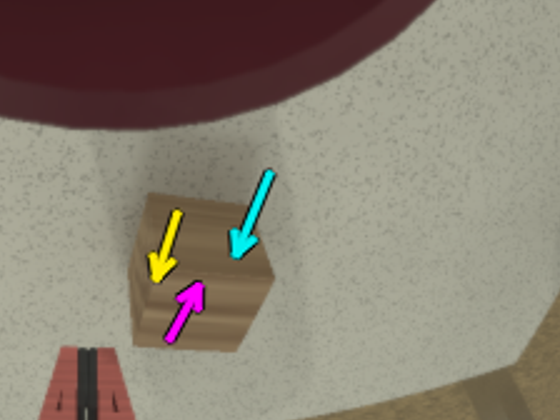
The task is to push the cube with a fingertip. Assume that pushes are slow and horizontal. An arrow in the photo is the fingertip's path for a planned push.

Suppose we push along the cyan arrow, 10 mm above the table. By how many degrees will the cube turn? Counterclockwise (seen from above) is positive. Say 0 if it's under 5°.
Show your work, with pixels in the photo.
The push goes from (269, 173) to (236, 254).
In the photo, it goes mostly down.
The center of mass is at (193, 274). Projected to the push's height, it's at (190, 255).
The push's line passes right of the center of mass.
Pushing down, right of the center of mass, turns it clockwise.
Answer: -29
